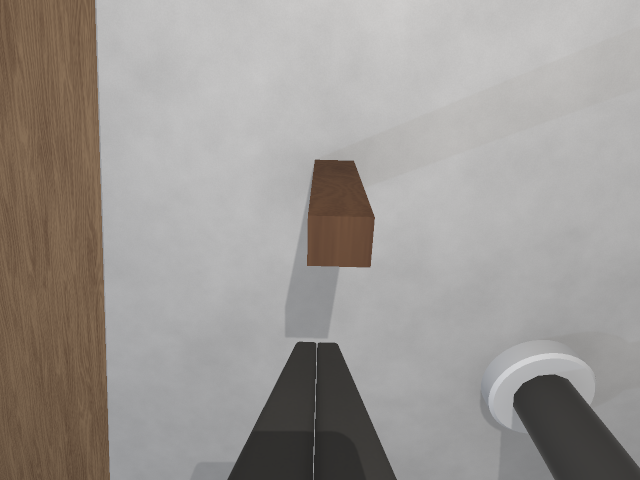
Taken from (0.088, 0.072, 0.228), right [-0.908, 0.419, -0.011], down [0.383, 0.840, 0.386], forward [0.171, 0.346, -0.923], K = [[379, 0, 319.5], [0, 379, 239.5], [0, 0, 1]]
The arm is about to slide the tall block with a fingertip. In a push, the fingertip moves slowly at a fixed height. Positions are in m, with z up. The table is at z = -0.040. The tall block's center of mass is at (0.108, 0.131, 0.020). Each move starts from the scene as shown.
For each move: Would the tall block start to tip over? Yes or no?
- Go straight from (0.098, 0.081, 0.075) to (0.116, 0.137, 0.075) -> Yes
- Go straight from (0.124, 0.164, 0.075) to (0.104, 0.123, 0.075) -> Yes
